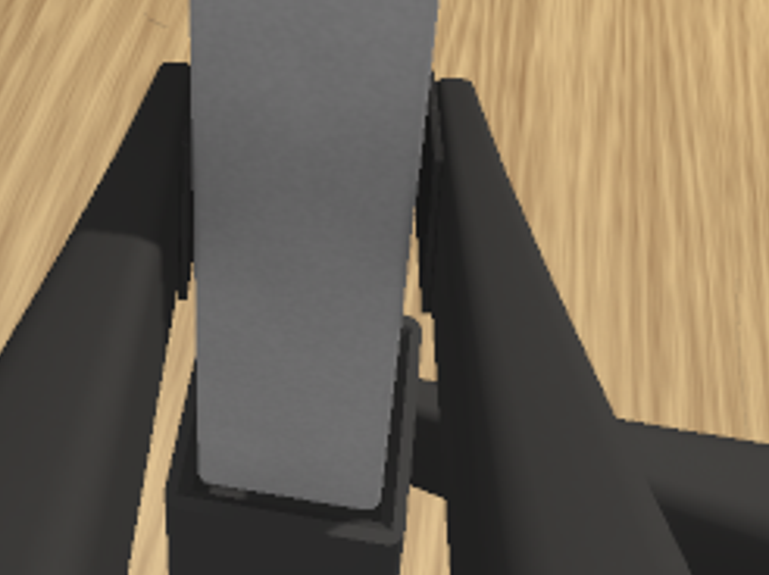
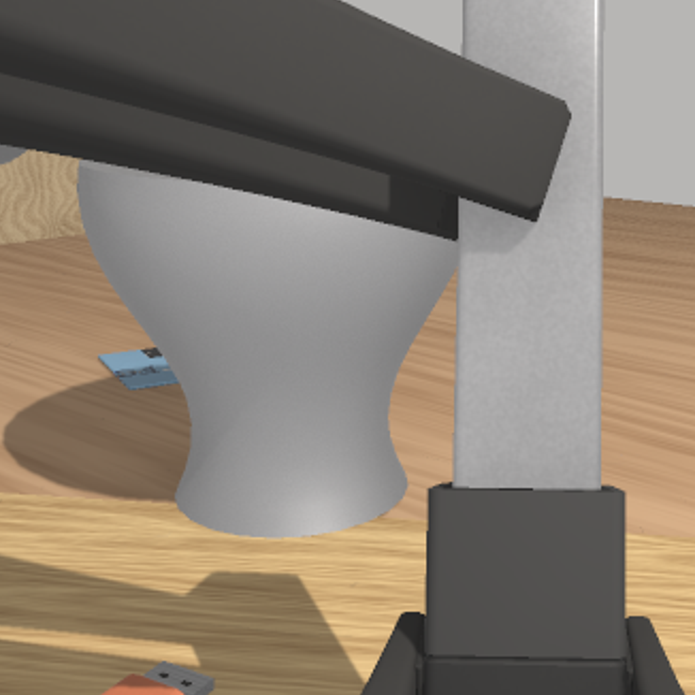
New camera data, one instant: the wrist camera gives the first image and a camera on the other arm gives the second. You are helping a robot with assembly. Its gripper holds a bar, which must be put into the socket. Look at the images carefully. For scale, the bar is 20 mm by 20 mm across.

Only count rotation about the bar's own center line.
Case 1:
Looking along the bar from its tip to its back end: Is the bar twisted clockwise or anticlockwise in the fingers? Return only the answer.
Anticlockwise
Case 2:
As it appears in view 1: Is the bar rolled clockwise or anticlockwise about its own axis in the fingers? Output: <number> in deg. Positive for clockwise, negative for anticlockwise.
6
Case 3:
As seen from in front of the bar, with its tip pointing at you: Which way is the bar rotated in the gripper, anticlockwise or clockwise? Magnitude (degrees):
Anticlockwise, 6°
